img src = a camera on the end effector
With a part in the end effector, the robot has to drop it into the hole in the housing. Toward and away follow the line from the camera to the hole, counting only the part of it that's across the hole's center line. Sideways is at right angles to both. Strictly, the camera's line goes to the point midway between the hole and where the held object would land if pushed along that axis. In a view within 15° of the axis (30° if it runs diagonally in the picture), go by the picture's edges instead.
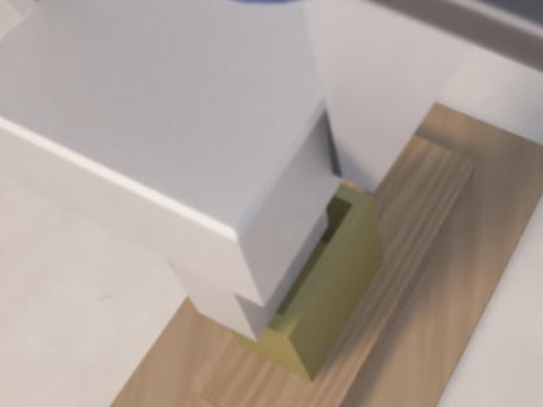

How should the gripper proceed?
Tilt the part's top 3° left and 3° away from the camera, pivoting on its tip. Shift the part 9.2 mm right and 5.2 mm away from the camera. Then push it straight in.
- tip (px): (265, 267)
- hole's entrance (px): (291, 244)
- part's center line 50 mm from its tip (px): (235, 180)
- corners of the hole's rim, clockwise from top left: (299, 179), (353, 204), (282, 316), (226, 287)
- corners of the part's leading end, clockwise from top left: (273, 199), (328, 225), (257, 341), (198, 312)
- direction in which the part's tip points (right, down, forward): [-0.04, 0.47, 0.88]
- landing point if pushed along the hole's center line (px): (268, 272)
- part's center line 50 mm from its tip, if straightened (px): (220, 175)
